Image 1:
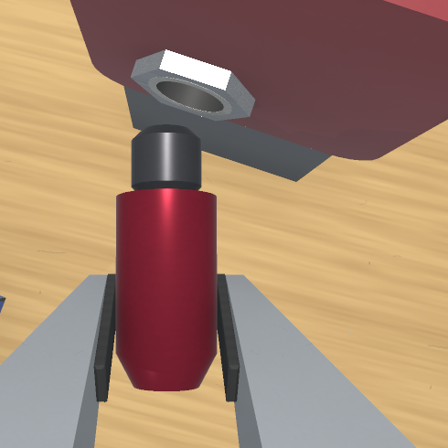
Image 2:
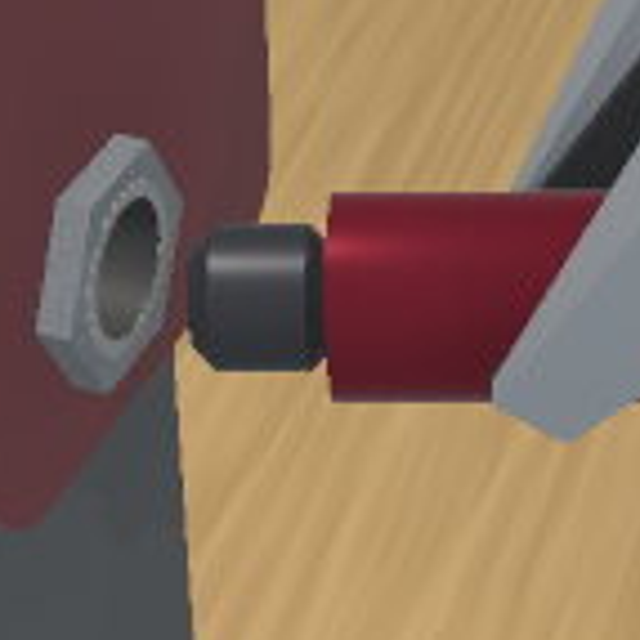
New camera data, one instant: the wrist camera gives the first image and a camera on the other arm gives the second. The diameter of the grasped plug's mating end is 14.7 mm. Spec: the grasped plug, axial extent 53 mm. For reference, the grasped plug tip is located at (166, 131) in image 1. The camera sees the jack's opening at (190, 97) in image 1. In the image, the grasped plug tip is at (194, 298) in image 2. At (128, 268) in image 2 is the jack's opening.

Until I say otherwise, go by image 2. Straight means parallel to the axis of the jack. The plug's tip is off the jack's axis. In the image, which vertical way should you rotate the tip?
Up
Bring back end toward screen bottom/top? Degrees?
Toward screen bottom, 12.5°
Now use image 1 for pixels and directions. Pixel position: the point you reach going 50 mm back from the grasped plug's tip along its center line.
(166, 370)
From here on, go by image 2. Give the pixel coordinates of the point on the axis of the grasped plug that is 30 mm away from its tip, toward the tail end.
(493, 296)
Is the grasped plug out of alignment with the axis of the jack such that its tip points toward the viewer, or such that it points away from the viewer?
toward
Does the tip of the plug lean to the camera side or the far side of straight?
It leans to the camera side, by 13.7°.
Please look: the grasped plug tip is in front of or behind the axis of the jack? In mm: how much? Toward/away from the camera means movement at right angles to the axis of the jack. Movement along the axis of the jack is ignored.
in front, 1.9 mm
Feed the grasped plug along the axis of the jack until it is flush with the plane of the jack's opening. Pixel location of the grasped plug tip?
(118, 281)
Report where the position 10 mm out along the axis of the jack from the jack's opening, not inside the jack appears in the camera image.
(218, 288)
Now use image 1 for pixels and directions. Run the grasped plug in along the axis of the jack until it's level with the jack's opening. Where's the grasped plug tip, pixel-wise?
(179, 93)
